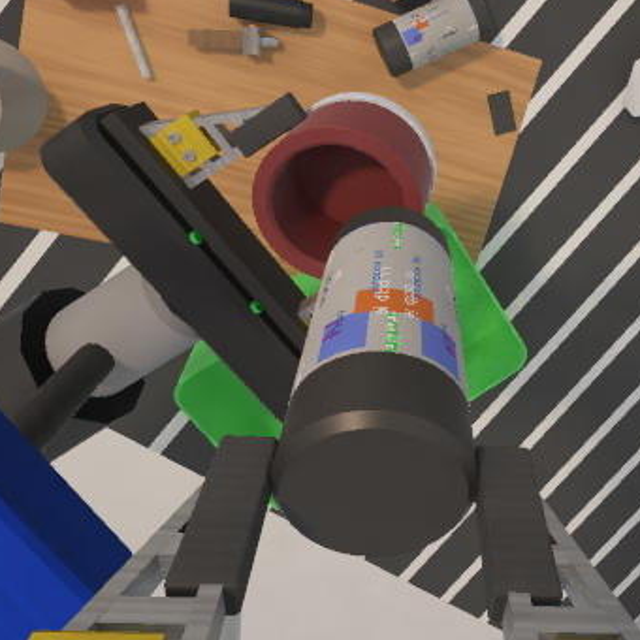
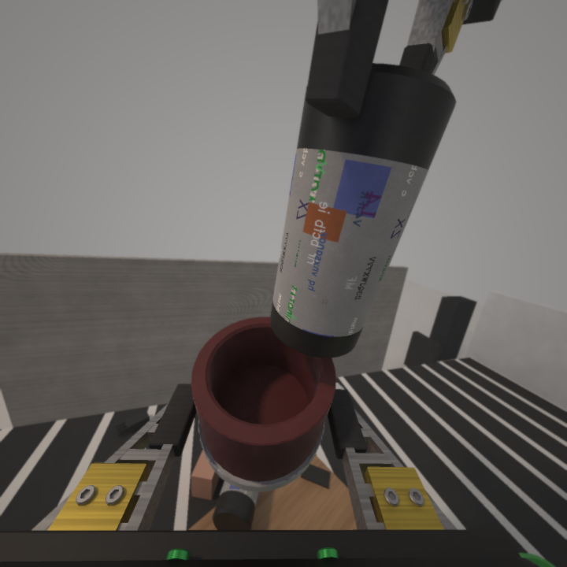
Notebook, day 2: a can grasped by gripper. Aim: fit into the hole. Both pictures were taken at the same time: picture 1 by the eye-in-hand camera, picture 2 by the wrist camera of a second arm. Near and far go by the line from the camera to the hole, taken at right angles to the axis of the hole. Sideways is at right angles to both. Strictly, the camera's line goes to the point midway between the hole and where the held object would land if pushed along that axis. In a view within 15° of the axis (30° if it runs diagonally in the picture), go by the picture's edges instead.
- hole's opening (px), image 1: (336, 210)
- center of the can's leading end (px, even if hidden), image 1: (390, 256)
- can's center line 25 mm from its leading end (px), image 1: (387, 304)
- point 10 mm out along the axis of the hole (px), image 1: (328, 224)
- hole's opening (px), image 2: (266, 363)
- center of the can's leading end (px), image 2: (312, 327)
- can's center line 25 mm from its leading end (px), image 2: (326, 277)
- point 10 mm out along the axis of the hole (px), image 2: (267, 347)
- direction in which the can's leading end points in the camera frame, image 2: [-0.15, 0.87, 0.47]
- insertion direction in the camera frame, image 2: [-0.08, 0.83, 0.55]
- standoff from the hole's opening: 11 mm
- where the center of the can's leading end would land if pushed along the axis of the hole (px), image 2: (308, 344)
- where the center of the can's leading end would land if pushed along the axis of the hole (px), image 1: (395, 239)
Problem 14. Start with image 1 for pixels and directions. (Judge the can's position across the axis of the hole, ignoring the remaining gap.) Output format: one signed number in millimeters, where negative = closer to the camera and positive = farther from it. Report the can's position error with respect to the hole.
2
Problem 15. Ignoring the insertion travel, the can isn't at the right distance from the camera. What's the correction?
Bring it closer to the camera.
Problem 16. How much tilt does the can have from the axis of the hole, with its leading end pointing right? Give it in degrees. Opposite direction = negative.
-6.4
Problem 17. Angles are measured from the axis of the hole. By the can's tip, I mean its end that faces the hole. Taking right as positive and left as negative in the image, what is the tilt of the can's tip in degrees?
-6.4°
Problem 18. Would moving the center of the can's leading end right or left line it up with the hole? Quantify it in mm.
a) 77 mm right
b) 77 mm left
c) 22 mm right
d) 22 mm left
d
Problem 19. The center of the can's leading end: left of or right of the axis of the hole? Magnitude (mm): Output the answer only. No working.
22 mm right
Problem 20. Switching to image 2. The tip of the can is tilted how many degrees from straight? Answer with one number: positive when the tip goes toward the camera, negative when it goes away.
+5.7°
